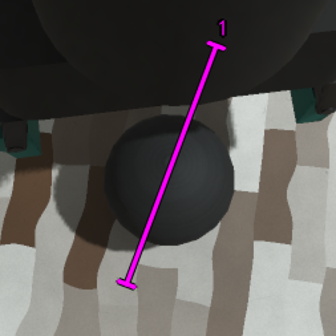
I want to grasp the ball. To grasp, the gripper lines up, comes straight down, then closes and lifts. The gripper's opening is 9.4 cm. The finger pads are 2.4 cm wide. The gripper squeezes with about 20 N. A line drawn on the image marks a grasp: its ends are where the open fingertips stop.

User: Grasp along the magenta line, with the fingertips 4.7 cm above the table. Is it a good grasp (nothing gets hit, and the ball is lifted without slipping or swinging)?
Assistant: No.
